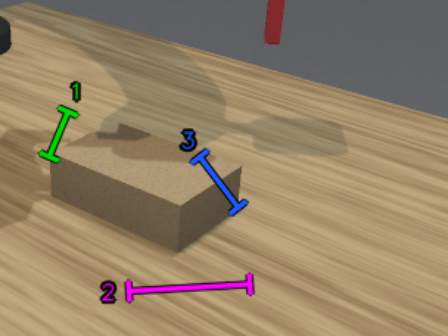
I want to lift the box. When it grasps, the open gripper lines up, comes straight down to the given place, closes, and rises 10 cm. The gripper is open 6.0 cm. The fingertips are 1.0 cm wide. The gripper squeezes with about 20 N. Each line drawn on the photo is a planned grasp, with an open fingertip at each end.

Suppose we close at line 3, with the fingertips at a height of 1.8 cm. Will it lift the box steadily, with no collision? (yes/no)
no
